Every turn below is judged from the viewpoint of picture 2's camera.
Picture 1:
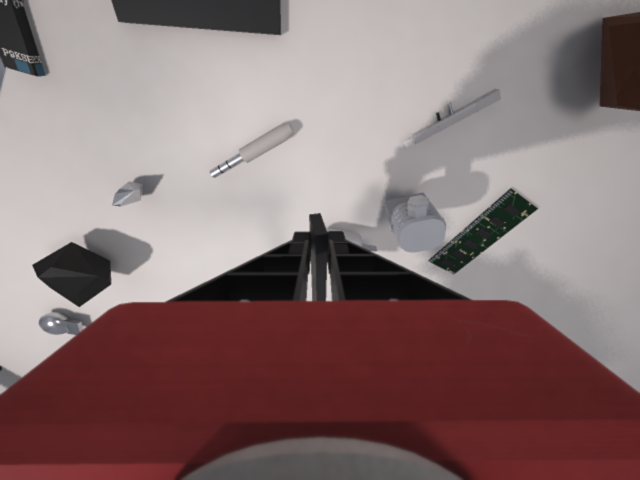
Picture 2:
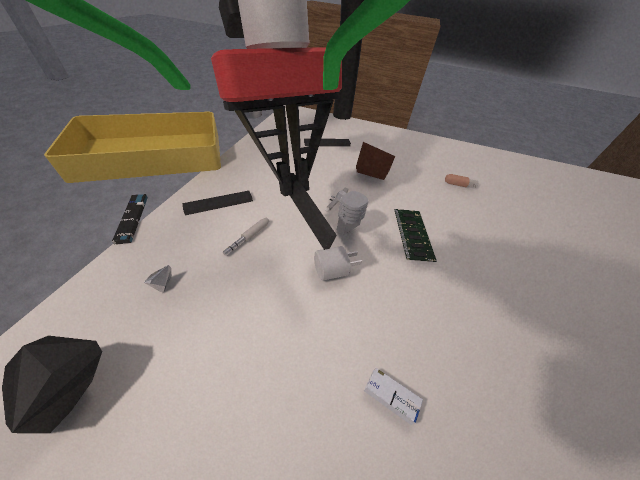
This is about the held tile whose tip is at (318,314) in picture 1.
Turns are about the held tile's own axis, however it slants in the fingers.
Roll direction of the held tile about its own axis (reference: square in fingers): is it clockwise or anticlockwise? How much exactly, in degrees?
11° clockwise
